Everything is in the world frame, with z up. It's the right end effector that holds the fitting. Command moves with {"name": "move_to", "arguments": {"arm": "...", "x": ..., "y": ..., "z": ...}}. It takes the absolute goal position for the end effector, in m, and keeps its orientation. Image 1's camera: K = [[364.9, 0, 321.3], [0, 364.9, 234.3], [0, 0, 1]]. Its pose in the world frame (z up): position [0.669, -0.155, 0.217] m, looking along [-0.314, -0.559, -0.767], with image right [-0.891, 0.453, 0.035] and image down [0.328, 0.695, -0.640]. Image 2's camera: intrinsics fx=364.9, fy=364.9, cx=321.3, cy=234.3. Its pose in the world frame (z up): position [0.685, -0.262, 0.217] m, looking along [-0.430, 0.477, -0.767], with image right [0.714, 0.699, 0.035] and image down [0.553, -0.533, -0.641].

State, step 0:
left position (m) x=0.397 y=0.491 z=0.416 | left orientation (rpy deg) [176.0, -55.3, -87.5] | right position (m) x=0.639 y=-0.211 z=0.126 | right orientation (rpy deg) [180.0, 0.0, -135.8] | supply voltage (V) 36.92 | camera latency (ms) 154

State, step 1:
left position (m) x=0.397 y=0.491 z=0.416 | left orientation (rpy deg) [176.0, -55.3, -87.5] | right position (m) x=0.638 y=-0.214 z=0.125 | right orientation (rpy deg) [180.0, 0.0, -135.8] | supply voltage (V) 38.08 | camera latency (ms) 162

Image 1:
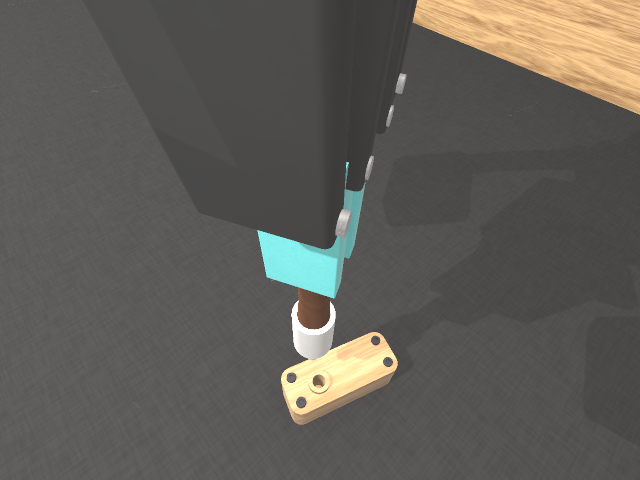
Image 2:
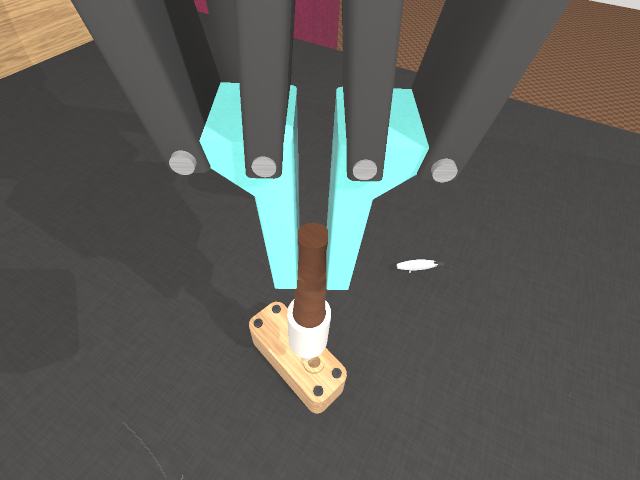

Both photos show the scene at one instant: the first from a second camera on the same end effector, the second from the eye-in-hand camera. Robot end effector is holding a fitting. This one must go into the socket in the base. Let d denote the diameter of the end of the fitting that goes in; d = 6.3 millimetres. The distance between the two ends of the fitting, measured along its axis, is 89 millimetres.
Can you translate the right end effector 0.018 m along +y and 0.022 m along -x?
{"name": "move_to", "arguments": {"arm": "right", "x": 0.616, "y": -0.196, "z": 0.125}}
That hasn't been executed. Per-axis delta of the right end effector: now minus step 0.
x=-0.001 y=-0.003 z=-0.001
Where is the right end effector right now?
x=0.638 y=-0.214 z=0.125
